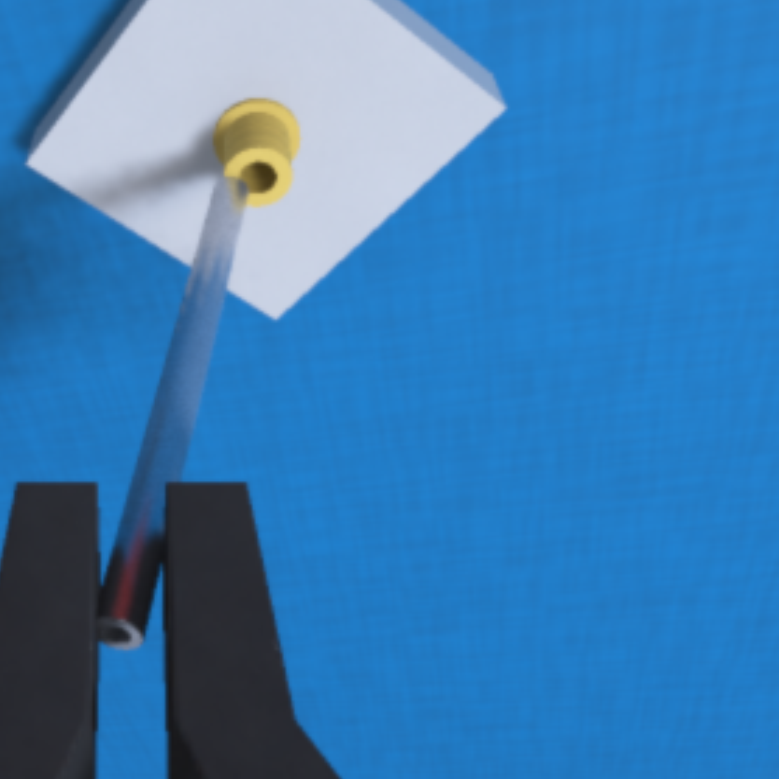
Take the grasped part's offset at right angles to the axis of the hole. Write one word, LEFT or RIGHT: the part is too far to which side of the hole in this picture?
LEFT
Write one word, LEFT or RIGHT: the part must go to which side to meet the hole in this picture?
RIGHT
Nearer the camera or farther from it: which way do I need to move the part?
Nearer the camera.
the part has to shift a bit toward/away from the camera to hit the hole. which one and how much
toward, 2.2 mm
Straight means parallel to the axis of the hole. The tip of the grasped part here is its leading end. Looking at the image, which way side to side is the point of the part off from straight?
Right
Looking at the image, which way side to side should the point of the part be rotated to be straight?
Left
